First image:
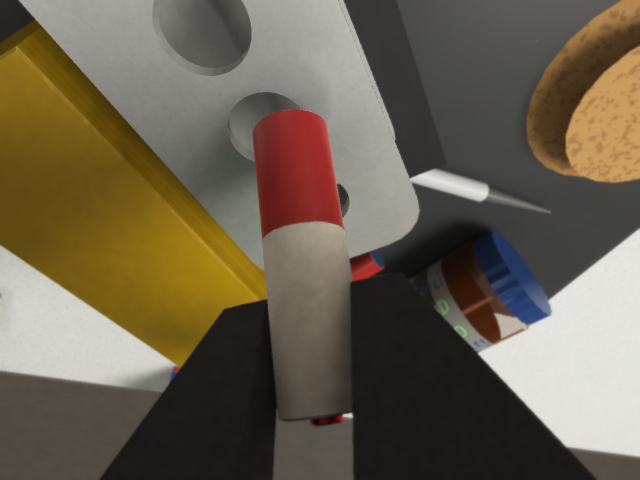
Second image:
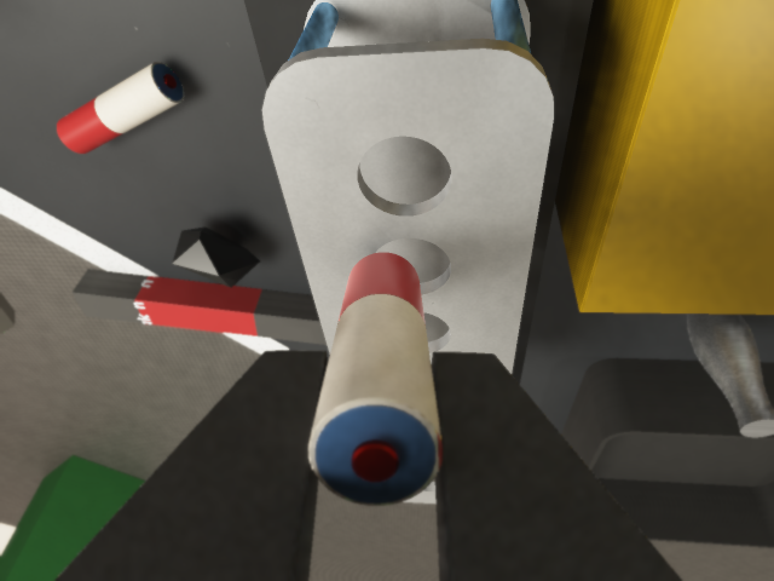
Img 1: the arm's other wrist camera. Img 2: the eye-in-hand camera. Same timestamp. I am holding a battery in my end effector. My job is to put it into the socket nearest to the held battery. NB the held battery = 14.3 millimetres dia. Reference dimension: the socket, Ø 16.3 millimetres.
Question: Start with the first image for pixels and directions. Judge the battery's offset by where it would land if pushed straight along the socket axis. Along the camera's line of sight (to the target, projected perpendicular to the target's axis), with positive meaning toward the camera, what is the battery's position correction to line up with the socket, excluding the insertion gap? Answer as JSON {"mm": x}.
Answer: {"mm": -2.8}
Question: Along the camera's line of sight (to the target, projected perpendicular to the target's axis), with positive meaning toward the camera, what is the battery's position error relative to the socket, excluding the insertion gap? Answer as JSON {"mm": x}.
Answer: {"mm": 2.8}
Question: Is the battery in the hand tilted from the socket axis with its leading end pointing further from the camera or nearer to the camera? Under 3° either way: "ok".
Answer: Nearer
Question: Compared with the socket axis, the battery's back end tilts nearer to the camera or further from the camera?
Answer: Further
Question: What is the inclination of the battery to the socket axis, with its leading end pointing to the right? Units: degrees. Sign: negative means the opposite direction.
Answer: -8
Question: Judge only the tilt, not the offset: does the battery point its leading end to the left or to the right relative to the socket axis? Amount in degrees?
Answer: 8° left
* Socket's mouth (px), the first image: x=268, y=130
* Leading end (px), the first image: x=290, y=132
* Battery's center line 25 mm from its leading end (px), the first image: x=306, y=256
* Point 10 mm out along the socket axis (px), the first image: x=265, y=158
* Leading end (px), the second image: x=383, y=286
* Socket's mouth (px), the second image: x=410, y=268
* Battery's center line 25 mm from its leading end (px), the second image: x=380, y=345
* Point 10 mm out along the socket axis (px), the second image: x=408, y=305
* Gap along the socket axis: 4.8 mm
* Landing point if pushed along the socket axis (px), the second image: x=385, y=269
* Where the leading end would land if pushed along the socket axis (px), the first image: x=290, y=119
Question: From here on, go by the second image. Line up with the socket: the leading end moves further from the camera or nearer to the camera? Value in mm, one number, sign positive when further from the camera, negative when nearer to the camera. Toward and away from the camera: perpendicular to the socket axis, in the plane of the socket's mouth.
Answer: -0.9
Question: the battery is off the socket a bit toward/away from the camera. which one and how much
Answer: away, 0.9 mm
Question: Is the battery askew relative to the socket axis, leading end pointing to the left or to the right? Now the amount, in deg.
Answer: 2° left
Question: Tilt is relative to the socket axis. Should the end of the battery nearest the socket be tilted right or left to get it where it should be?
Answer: right
